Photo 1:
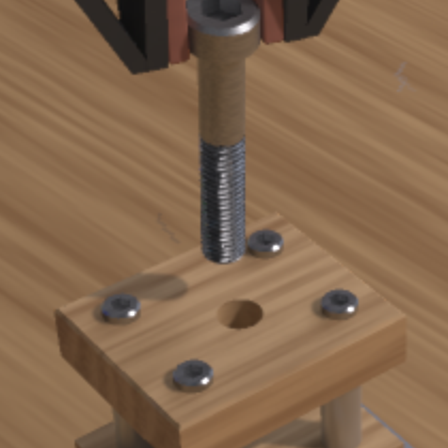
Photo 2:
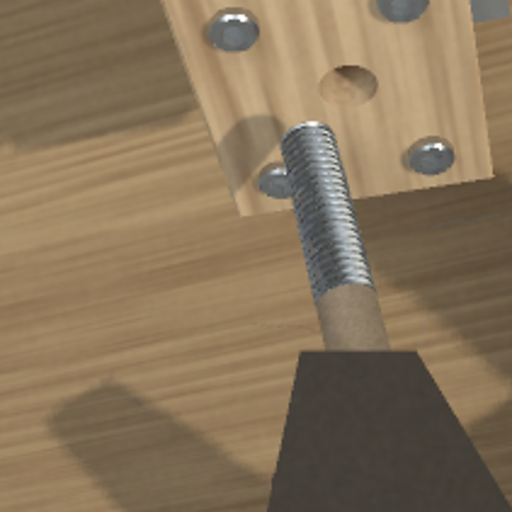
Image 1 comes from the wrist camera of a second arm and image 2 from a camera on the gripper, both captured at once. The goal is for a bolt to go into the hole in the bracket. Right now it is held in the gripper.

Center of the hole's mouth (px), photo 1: (239, 314)
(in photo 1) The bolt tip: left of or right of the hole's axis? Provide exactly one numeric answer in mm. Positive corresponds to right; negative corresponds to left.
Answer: -1
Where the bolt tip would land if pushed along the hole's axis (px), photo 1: (226, 294)
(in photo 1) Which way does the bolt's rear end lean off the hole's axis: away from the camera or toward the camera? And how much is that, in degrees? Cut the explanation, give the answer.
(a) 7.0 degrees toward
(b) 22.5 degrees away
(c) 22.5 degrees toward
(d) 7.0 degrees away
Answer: a
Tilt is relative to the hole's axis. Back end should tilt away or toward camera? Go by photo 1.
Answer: away
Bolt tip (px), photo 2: (307, 139)
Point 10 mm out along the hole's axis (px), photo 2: (355, 169)
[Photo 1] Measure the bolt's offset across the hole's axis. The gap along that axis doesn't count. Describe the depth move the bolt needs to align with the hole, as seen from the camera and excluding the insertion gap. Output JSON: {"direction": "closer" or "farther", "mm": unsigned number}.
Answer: {"direction": "closer", "mm": 4}
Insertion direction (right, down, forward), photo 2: [-0.01, -0.74, 0.68]
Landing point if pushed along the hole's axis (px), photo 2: (304, 87)
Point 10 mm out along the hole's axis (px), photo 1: (235, 244)
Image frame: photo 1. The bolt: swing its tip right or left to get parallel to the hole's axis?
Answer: Right
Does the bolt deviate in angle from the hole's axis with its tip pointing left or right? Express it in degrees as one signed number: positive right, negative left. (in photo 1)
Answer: -2.5
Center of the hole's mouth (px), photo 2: (348, 86)
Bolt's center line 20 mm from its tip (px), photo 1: (222, 114)
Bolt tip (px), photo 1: (223, 250)
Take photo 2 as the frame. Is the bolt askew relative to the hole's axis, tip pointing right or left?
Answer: Left
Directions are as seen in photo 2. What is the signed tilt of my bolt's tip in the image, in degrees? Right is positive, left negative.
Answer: -7.4°
